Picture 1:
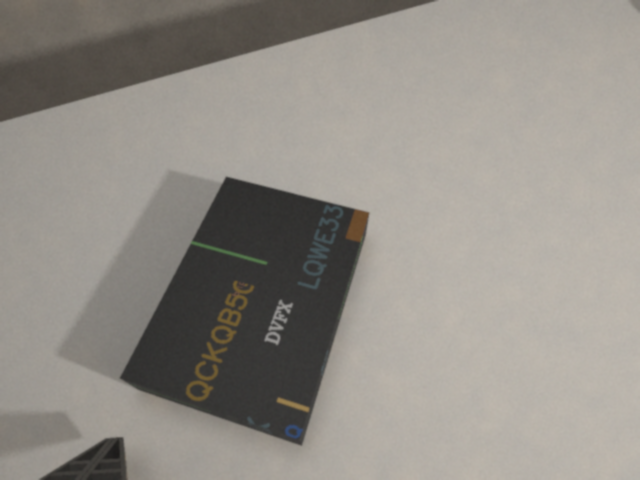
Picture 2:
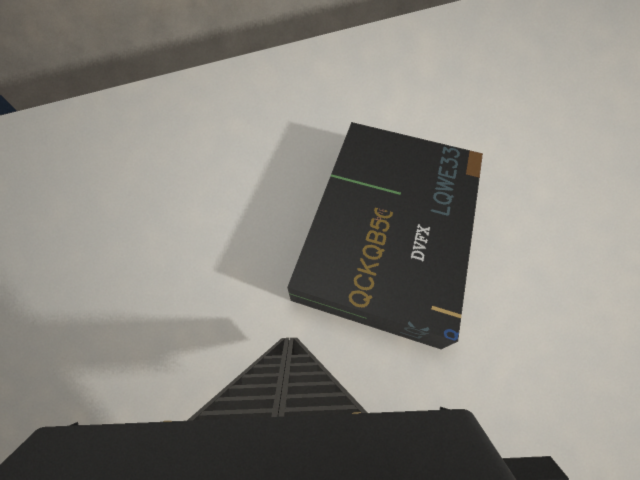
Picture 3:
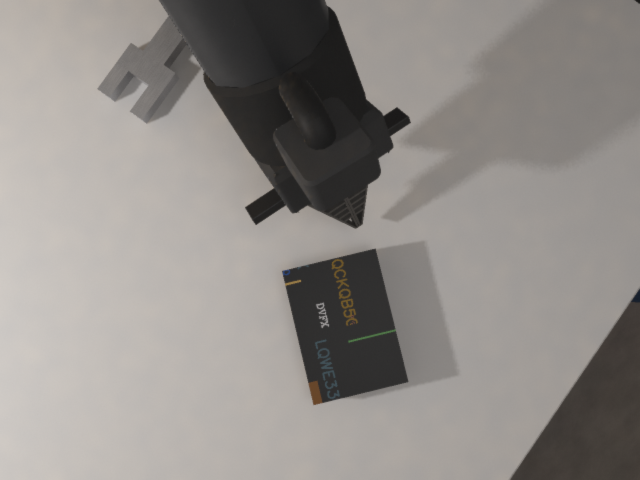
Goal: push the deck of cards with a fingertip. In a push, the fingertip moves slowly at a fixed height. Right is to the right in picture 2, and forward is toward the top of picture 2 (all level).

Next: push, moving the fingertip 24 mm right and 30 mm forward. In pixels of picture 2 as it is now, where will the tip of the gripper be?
(350, 273)

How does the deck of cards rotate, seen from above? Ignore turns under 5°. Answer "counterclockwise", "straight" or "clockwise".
straight

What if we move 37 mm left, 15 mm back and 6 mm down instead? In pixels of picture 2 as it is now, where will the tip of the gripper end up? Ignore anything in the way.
(189, 391)
